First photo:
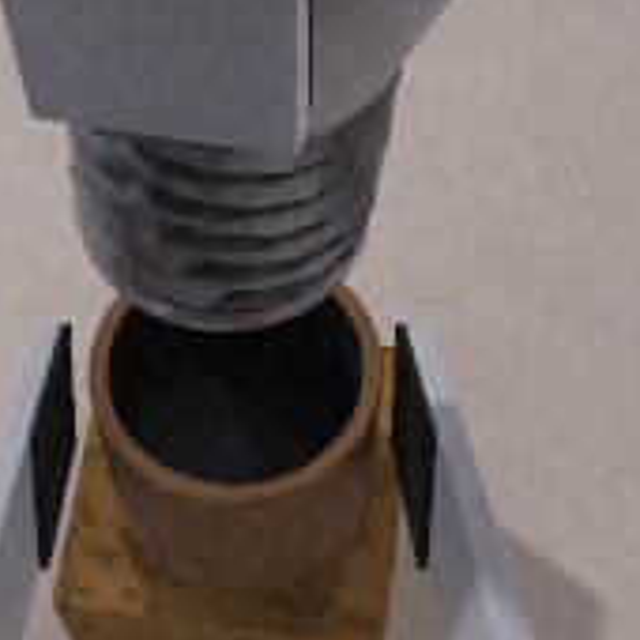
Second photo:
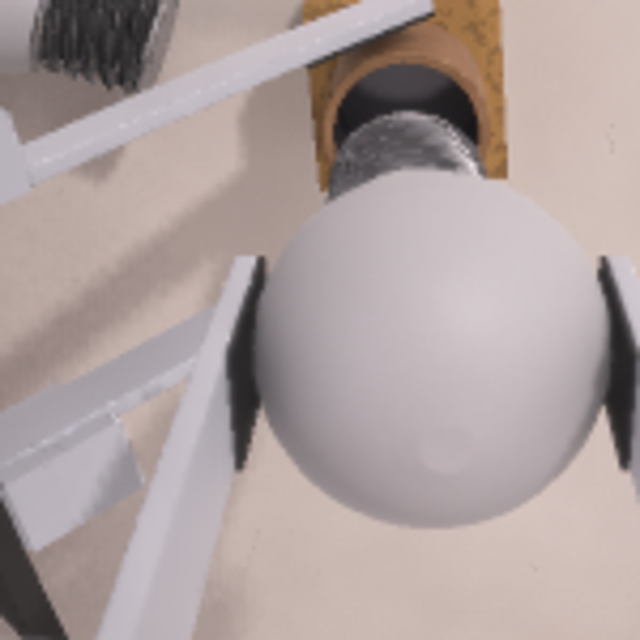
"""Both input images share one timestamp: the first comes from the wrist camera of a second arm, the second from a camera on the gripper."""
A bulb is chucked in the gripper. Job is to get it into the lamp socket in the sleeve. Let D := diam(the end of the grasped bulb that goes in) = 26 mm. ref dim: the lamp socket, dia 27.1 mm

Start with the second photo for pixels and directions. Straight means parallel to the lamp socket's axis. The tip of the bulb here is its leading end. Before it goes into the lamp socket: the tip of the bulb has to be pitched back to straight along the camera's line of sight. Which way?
Away from the lens
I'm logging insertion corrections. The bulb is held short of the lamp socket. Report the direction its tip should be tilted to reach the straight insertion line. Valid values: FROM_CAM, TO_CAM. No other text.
FROM_CAM
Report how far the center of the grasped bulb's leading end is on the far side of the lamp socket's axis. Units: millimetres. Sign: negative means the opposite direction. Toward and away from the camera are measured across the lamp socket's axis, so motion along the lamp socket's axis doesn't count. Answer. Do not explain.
0
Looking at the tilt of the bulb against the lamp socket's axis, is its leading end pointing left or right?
Left
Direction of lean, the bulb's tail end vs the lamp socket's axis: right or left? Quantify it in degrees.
Right, 4°
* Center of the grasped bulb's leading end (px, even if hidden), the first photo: [222, 212]
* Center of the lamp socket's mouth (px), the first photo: [235, 365]
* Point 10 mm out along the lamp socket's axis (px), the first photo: [232, 319]
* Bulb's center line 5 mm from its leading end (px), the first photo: [224, 177]
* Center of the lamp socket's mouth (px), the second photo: [406, 134]
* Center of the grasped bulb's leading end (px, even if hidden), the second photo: [406, 183]
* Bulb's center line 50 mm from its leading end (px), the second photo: [429, 333]
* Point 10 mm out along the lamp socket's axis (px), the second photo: [406, 150]
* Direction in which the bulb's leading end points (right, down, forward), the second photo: [-0.08, -0.48, 0.87]
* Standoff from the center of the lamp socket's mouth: 29 mm
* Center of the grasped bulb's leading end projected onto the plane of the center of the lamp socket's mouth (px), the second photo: [407, 132]
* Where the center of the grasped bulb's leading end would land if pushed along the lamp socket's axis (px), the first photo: [232, 364]
